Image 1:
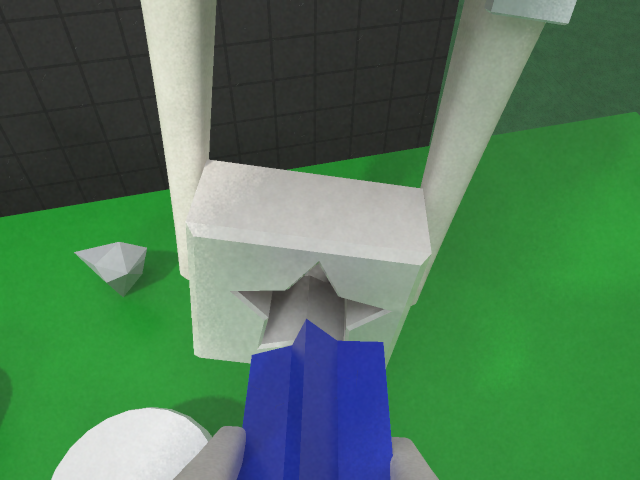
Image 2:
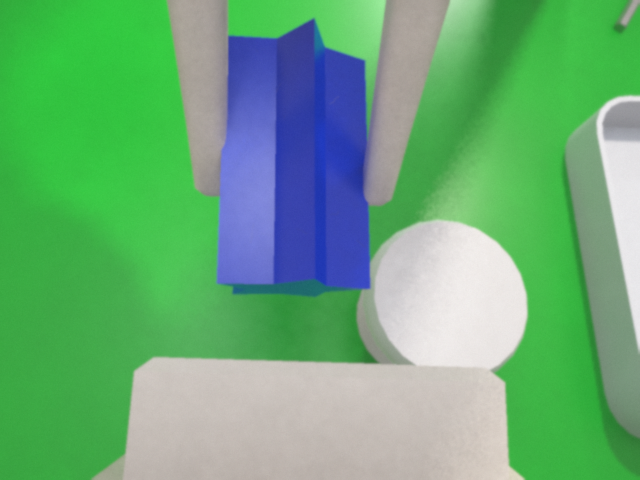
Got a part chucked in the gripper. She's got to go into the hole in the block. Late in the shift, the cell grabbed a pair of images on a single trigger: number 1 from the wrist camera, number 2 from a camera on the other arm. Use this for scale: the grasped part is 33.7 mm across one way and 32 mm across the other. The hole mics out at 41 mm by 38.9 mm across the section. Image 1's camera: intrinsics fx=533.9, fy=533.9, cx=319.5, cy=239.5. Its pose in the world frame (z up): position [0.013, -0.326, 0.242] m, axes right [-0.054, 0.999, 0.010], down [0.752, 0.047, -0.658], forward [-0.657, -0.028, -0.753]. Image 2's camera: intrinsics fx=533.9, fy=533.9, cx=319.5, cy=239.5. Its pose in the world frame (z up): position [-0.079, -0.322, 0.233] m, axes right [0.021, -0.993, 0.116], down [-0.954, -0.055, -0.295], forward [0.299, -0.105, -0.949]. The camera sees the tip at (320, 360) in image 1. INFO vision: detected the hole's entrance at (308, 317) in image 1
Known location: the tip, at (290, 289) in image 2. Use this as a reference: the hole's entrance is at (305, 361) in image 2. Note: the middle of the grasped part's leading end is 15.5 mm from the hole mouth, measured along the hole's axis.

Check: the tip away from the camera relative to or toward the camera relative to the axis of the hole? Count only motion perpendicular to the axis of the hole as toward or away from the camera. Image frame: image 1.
Toward
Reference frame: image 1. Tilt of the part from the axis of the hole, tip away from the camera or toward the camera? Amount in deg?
Away, 0.9 degrees
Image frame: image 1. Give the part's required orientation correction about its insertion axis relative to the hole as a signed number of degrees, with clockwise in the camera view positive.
18.3°
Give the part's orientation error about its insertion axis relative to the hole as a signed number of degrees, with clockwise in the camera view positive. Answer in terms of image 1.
-18.3°
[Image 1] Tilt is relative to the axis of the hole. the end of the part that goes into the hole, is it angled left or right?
left
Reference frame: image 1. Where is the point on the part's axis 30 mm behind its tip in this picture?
(318, 478)
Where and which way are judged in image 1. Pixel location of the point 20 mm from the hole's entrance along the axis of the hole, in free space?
(303, 380)
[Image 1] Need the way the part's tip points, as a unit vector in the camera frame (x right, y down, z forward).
[0.02, -0.69, 0.72]
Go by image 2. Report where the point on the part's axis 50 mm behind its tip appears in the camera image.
(292, 81)
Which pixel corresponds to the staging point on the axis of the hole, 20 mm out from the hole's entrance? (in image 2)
(308, 271)
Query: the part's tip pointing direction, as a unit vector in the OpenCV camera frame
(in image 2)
[0.00, 0.98, -0.21]
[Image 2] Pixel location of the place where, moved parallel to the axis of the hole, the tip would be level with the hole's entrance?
(287, 361)
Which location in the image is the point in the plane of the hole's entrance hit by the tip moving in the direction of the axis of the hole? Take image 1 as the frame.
(323, 312)
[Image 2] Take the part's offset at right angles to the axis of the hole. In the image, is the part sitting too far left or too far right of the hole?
Left
